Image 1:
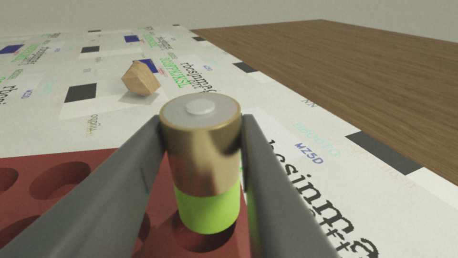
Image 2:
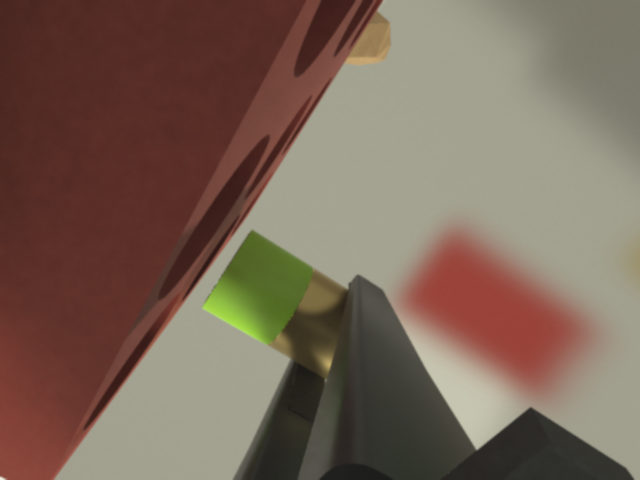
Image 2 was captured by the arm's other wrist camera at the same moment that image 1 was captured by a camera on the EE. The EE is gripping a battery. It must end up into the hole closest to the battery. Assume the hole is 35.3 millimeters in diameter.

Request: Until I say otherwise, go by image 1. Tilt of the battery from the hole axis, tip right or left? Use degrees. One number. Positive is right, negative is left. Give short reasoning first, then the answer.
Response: Tip at (209, 206)
50 mm back along its center line: (202, 130)
If it were straight, that would be at (204, 130)
The difference has a component of 1.4 px left
At about 2.32 px/mm, that's 1.4 / 2.32 = 0.6 mm
Its tail end leans asin(0.6 / 50) = 1° that way, so its tip points right
=> 1
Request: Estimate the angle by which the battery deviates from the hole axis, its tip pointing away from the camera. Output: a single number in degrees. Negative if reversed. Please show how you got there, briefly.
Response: If it were straight, the battery would be seen about 39° from end-on
It's seen about 39° from end-on
Its tail end leans 39 - 39 = 0°
=> 0
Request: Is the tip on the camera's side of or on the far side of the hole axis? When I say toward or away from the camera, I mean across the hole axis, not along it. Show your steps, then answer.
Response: Image 1: tip at (209, 206), hole at (203, 221)
Image 2: tip at (226, 267), hole at (212, 257)
Let g be the gap along the axis, d the offset away from image 1's camera, and s the offset to the right in image 1
s ≈ 3.9 mm
In image 1 it looks 6.8 mm out along the axis: 0.58 g + 0.81 d - 0.02 s = 6.8
In image 2 it looks 6.4 mm out along the axis: 1.0 g + 0.04 d + 0.03 s = 6.4
Solving: g = 6.1 mm, d = 4.1 mm
=> far side
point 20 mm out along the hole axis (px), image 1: (201, 196)
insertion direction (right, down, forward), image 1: [0.00, 0.84, 0.54]
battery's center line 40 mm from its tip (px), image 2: (319, 322)
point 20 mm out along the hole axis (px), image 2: (261, 287)
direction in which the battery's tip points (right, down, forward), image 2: [-0.83, -0.53, -0.16]
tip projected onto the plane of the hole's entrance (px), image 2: (212, 258)
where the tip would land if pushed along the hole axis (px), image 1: (210, 213)
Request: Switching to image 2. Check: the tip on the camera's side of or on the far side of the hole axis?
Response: far side
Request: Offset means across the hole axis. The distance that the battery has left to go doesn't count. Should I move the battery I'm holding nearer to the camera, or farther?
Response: I should move it nearer.
